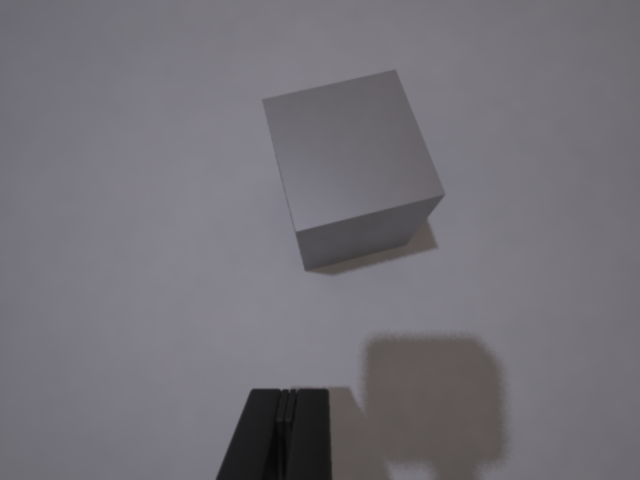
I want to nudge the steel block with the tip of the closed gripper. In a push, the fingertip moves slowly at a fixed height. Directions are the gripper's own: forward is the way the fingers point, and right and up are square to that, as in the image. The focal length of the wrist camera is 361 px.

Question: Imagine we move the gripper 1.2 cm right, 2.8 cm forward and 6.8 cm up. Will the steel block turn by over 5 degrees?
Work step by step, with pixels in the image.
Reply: The push goes from (289, 418) to (328, 190).
In the image, it goes mostly up.
The center of mass is at (344, 182). Projected to the push's height, it's at (346, 171).
The push's line passes left of the center of mass.
Pushing up, left of the center of mass, turns it clockwise.
Answer: Yes.

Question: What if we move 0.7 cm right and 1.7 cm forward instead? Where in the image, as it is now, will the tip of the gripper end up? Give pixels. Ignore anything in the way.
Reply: (313, 389)

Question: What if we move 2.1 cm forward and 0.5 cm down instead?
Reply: (295, 398)
